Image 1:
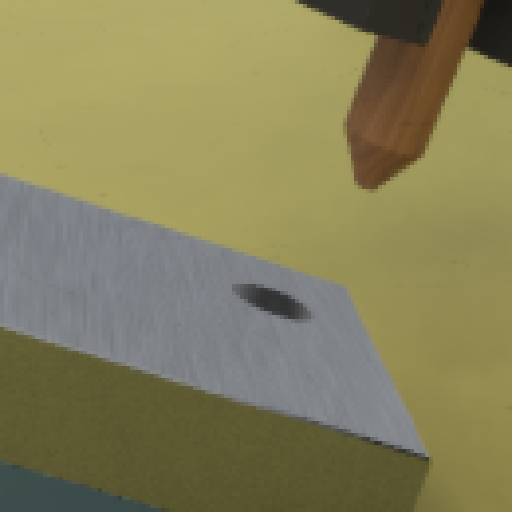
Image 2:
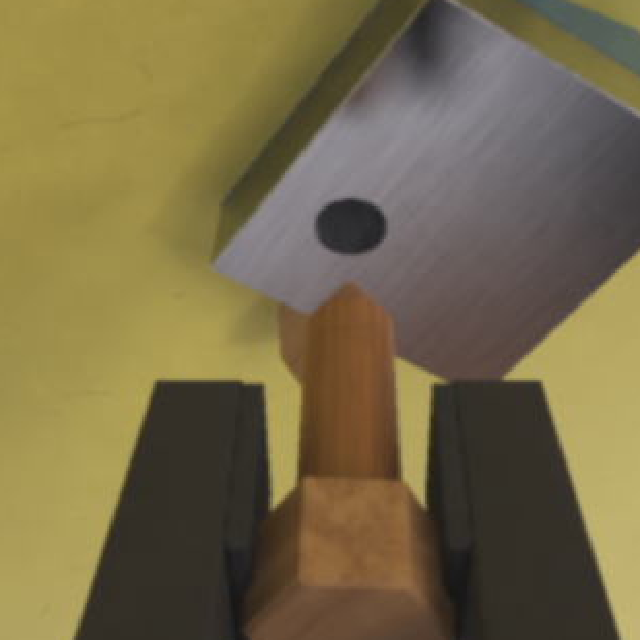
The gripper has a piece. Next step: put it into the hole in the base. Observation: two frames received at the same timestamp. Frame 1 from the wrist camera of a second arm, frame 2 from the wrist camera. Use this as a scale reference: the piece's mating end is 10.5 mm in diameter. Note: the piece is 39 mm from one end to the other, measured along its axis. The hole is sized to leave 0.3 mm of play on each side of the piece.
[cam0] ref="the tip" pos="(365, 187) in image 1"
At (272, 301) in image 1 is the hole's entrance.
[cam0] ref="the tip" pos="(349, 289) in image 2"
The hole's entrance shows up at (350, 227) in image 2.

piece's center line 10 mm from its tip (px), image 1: (394, 111)
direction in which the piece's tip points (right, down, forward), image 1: [-0.35, 0.93, 0.12]
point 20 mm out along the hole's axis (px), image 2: (350, 339)
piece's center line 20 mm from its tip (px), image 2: (349, 437)
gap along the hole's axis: 18.9 mm
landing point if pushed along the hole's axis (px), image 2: (349, 186)
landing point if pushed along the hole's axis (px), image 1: (311, 328)
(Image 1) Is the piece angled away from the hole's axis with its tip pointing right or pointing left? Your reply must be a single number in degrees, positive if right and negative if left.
0
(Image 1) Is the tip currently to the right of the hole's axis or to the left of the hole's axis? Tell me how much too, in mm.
5.7 mm right
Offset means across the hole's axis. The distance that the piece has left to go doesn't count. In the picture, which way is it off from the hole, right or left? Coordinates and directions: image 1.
right
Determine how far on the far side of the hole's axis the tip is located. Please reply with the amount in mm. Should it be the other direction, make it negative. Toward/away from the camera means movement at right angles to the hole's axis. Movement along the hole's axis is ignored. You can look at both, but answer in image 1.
-5.1
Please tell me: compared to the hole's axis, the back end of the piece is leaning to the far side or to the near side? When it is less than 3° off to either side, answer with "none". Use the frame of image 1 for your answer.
none
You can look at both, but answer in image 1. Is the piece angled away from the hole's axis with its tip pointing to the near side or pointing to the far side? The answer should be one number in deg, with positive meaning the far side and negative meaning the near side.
0
